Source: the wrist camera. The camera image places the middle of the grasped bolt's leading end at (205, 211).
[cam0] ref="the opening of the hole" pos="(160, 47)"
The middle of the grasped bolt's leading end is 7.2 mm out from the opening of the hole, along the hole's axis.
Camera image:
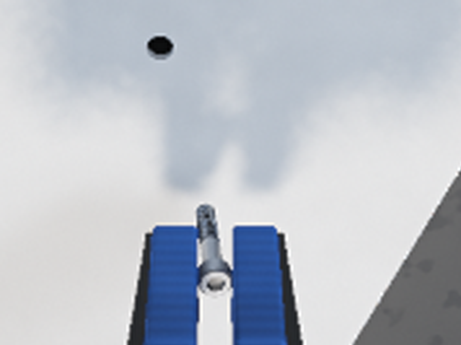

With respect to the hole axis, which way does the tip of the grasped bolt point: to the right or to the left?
Left
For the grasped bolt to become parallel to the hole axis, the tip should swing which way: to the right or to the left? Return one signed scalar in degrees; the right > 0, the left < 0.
5
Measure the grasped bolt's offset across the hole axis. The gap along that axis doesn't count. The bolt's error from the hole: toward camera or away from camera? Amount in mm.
Away from camera, 23 mm.
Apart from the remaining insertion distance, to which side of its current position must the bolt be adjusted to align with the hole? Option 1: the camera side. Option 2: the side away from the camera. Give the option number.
1
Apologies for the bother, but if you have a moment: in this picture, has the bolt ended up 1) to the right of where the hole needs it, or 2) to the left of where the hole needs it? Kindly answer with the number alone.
1
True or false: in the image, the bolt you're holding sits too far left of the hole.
False
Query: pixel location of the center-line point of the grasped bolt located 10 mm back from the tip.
(211, 253)
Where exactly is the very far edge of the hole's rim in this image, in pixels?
(159, 60)
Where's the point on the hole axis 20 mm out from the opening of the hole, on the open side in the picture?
(152, 118)
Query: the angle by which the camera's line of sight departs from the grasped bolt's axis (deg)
35
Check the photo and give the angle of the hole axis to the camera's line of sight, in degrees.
27
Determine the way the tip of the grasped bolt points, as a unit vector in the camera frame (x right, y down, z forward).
[-0.09, -0.46, 0.88]
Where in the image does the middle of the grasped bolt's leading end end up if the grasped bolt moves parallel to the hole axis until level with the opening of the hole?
(205, 184)
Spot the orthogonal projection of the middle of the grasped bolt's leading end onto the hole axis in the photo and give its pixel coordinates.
(157, 71)
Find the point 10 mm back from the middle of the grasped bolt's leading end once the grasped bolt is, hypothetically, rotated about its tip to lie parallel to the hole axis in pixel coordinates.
(204, 253)
